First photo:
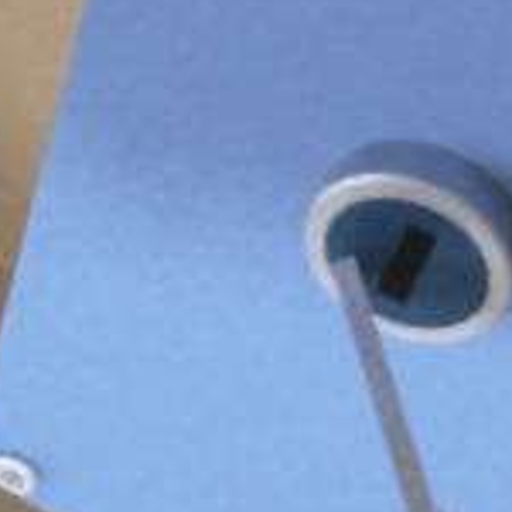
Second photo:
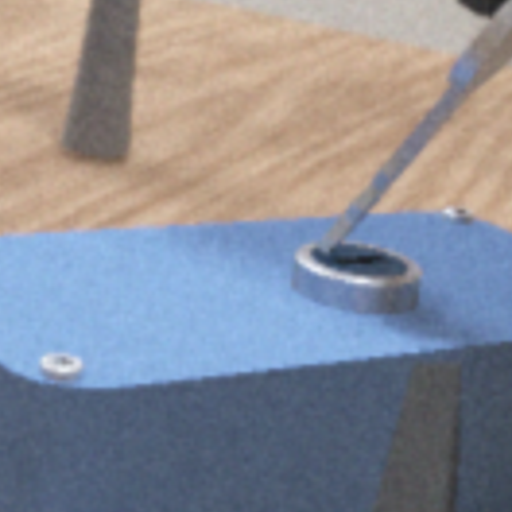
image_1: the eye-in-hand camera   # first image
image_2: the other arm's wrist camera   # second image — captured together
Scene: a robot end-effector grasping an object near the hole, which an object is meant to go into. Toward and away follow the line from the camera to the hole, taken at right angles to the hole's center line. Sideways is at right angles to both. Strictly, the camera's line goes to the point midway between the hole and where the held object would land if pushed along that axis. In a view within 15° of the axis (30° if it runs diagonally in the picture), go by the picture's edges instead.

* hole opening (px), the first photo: (406, 264)
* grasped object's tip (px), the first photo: (347, 275)
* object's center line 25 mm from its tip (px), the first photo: (413, 483)
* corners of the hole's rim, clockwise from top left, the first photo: (408, 222), (438, 236), (404, 305), (375, 292)
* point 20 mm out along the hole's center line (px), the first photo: (324, 438)
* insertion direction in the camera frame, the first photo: [0.26, -0.64, 0.72]
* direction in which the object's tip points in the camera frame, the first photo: [-0.27, -0.60, 0.75]
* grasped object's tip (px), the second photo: (324, 248)
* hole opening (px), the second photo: (359, 260)
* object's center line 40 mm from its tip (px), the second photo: (493, 51)
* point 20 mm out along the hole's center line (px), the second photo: (381, 127)
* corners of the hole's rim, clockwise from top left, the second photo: (328, 259), (378, 255), (390, 261), (339, 265)
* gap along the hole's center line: 0.7 mm
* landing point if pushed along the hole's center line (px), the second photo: (323, 252)
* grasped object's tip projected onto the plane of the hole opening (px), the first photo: (349, 269)
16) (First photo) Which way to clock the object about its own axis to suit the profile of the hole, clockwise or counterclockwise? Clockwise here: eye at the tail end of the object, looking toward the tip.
clockwise
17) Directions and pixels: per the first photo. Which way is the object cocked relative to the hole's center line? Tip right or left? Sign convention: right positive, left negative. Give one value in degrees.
-27
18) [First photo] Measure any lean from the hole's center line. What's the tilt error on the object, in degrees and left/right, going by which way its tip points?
27° left
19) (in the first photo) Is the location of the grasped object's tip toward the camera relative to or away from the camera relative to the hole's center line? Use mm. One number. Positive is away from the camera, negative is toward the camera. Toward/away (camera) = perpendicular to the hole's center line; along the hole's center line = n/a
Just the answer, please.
3.6
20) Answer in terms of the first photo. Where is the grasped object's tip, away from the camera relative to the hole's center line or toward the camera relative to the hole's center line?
away
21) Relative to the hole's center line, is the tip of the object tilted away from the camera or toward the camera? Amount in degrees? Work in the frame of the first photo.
away, 16°
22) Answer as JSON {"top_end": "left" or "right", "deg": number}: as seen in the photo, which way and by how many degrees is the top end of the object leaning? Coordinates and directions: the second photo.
{"top_end": "right", "deg": 28}
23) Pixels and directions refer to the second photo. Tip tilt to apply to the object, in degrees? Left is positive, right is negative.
-28°
